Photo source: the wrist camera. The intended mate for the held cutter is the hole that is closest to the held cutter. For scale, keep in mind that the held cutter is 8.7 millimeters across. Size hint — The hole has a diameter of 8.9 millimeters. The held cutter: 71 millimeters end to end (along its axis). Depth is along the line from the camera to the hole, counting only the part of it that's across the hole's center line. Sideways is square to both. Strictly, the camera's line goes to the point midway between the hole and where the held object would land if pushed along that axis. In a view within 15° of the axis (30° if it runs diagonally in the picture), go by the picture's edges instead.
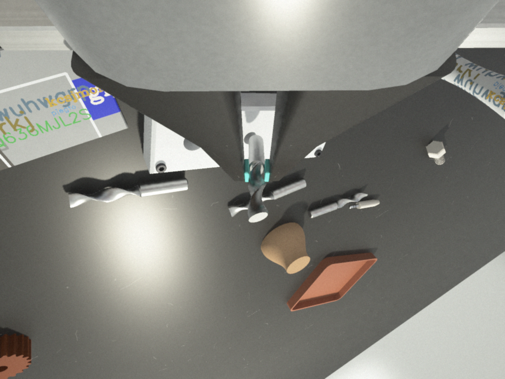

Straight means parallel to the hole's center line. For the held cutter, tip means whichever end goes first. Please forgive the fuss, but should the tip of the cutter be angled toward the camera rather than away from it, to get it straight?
Yes

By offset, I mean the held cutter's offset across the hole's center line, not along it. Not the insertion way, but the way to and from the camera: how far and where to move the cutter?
3.1 mm farther from the camera

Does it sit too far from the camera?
No.

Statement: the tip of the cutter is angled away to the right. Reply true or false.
true

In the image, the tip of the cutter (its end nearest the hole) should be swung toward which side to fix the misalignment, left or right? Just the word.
left

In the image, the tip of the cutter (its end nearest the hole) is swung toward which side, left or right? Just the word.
right
